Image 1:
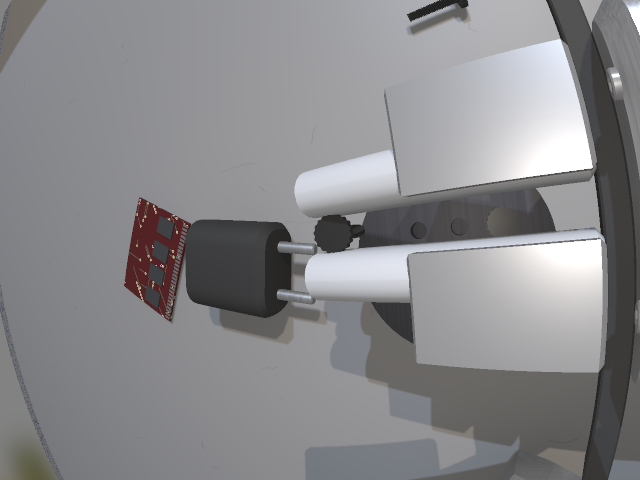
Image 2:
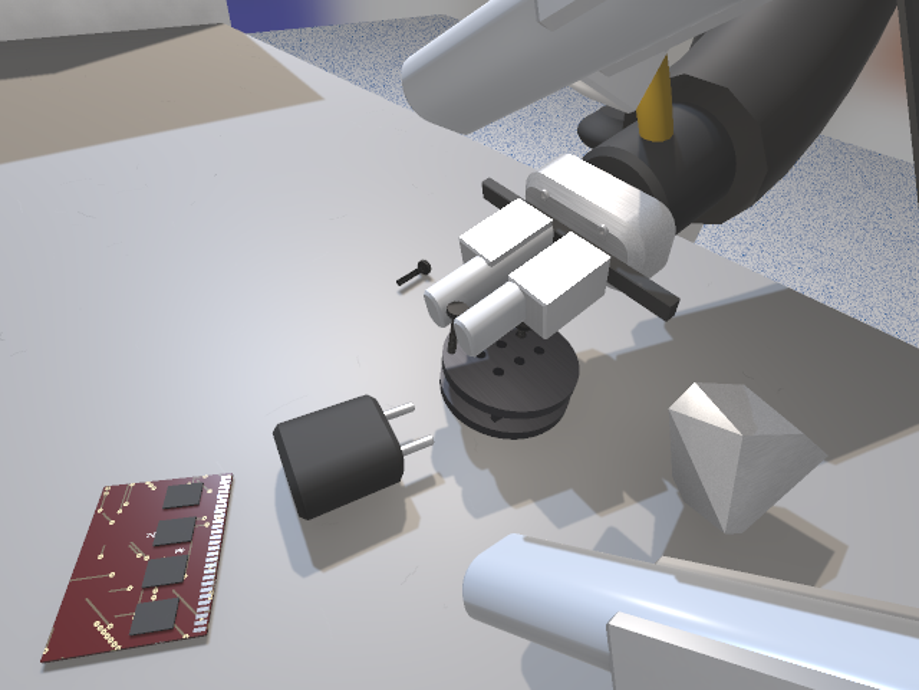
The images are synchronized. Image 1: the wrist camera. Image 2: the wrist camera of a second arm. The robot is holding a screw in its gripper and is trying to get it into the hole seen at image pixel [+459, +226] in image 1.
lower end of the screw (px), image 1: [358, 230]
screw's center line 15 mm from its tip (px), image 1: [343, 232]
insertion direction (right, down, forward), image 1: [0.41, -0.06, 0.91]
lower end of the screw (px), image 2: [451, 351]
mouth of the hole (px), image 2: [501, 344]
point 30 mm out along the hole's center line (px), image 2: [511, 295]
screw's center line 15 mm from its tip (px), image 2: [455, 325]
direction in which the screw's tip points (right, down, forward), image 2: [-0.13, 0.73, 0.67]
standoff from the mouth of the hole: 9 mm
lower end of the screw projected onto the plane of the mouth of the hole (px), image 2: [449, 365]
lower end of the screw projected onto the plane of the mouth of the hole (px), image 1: [367, 229]
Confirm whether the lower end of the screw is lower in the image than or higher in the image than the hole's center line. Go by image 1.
lower
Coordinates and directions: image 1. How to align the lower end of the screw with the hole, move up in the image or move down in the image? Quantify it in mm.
2 mm up
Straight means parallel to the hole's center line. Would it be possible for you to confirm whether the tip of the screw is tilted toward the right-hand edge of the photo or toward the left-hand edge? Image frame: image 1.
It is tilted toward the left-hand edge.
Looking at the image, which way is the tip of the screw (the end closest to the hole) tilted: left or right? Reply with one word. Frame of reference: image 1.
left
